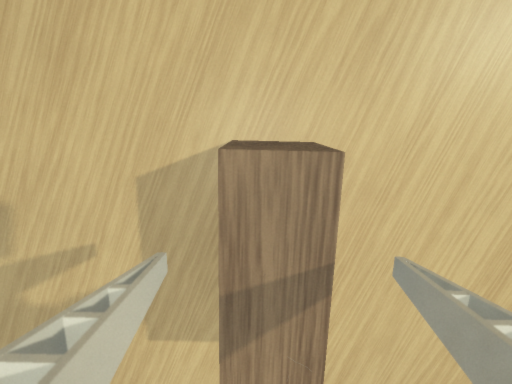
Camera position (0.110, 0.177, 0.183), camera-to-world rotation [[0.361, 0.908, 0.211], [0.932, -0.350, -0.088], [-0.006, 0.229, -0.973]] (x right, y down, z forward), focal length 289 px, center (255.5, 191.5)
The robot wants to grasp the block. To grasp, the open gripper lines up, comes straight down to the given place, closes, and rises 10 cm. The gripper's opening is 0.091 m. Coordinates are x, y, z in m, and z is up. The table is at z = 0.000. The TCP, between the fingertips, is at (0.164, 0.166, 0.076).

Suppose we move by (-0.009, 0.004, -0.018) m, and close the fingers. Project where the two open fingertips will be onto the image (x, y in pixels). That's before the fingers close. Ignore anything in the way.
(178, 224) and (377, 227)

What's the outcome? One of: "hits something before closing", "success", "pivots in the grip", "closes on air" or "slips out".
success
